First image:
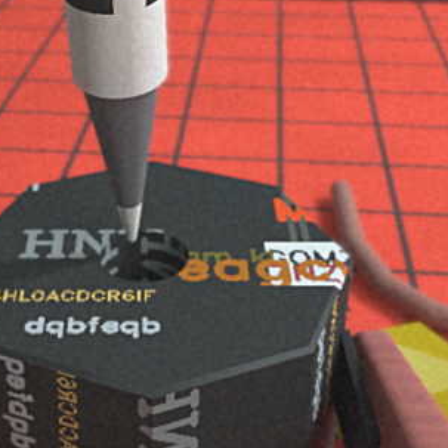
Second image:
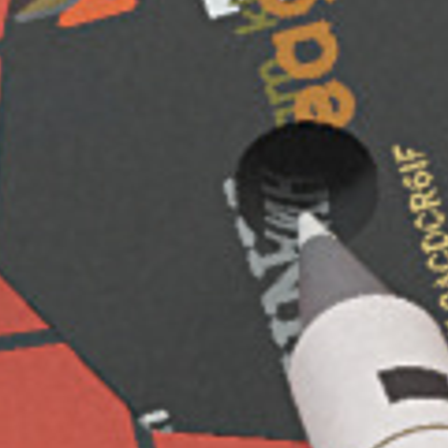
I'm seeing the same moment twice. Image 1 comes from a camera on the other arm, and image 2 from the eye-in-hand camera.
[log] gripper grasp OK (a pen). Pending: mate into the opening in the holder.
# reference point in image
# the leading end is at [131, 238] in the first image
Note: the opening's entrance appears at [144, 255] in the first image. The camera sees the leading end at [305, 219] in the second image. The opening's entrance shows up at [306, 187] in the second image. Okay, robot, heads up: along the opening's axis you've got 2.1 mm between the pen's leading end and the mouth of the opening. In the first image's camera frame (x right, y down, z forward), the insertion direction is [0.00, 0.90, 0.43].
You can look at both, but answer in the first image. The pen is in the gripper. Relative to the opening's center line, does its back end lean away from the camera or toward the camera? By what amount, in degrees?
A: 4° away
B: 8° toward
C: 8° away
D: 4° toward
B
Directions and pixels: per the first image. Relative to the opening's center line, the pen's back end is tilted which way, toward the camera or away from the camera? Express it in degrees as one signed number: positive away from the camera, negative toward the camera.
-8
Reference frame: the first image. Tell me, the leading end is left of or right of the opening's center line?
Left
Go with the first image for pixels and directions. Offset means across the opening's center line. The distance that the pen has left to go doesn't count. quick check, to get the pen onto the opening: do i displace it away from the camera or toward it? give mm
toward the camera, 1 mm
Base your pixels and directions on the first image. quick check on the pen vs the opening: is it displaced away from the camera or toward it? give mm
away from the camera, 1 mm
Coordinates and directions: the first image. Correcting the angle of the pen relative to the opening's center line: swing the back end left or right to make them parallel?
Right
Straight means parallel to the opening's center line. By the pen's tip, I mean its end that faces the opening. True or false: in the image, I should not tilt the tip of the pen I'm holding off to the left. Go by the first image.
False
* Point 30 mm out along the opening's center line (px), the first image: [143, 32]
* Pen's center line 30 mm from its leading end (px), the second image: [384, 405]
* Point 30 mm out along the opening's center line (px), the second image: [319, 369]
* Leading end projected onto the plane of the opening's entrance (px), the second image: [304, 208]
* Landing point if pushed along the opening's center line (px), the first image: [131, 252]
